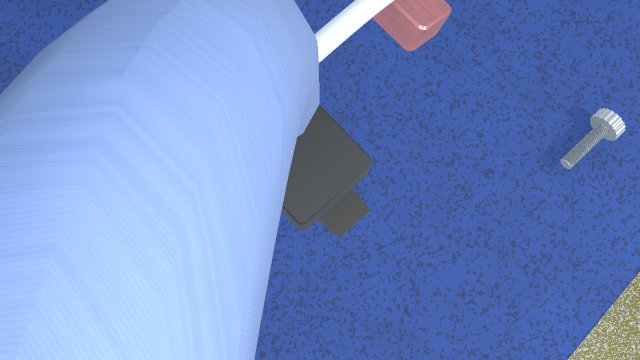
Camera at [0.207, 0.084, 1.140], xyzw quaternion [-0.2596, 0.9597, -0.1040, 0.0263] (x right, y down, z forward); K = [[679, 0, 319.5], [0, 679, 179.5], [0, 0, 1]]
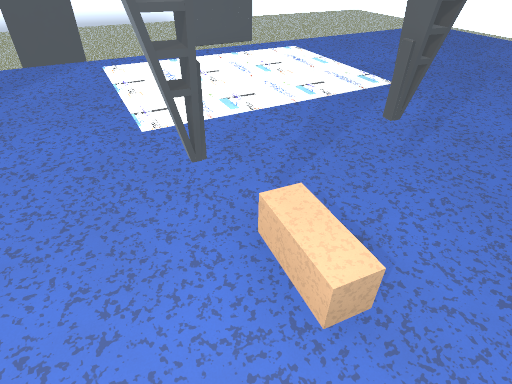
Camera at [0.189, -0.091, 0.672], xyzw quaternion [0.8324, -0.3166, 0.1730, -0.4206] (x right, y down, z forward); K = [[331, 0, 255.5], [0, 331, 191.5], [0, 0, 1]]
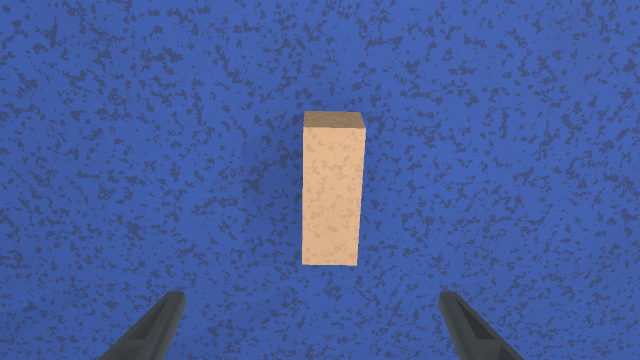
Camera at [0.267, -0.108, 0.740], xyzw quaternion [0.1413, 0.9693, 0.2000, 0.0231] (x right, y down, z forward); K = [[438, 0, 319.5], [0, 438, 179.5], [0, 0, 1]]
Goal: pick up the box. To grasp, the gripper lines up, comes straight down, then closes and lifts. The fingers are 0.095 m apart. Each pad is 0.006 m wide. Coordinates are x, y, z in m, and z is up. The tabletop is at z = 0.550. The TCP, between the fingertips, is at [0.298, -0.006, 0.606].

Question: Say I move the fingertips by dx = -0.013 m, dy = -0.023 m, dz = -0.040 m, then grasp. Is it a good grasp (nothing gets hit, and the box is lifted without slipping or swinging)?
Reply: Yes.

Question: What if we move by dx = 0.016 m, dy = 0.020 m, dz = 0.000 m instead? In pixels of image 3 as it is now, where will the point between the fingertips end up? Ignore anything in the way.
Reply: [290, 347]

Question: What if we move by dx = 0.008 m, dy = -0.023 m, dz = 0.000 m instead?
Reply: [272, 254]

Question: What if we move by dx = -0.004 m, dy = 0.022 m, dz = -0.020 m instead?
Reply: [335, 306]

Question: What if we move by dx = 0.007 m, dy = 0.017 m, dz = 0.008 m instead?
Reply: [307, 350]

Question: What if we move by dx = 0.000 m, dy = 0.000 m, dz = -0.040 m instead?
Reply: [313, 241]
